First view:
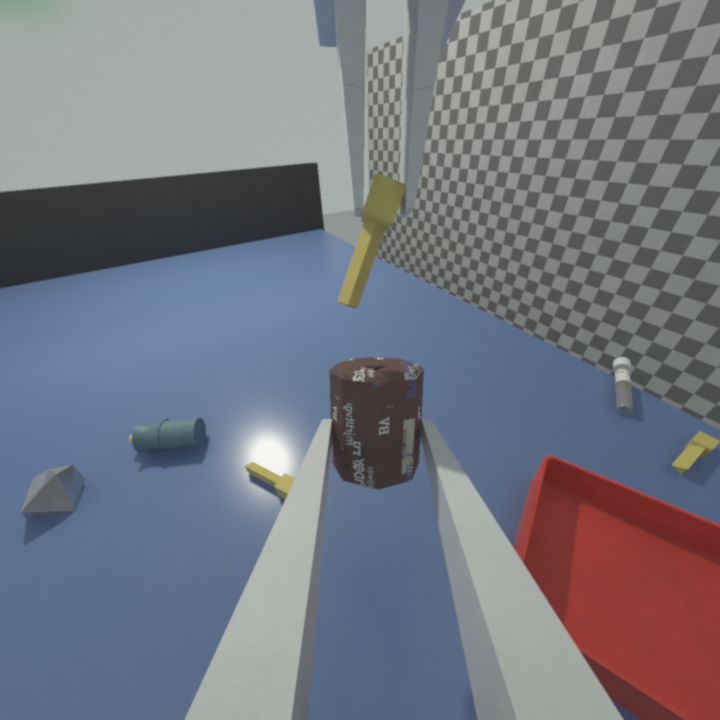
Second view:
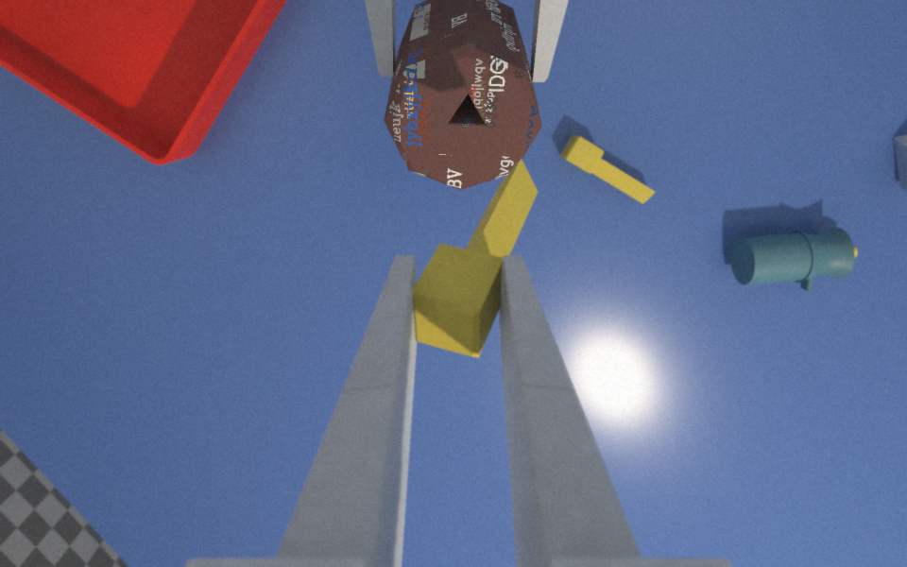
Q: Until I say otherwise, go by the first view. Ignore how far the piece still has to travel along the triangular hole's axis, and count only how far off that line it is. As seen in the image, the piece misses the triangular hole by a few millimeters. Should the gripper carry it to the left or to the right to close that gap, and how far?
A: To the right, 13 mm

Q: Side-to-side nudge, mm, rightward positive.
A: 13 mm

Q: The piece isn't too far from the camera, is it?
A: Yes, it is.

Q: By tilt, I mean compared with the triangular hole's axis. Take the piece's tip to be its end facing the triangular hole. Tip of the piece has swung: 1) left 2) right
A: 1

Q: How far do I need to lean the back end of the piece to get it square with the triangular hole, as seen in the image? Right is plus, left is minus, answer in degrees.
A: -20°

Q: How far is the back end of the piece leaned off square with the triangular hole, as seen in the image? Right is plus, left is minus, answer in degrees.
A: 20°

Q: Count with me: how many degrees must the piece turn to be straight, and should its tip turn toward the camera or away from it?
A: 2 degrees, away from the camera.

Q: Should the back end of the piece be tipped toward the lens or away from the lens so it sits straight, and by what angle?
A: Toward the lens, 2°

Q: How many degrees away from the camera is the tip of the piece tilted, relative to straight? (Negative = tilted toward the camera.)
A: -2°
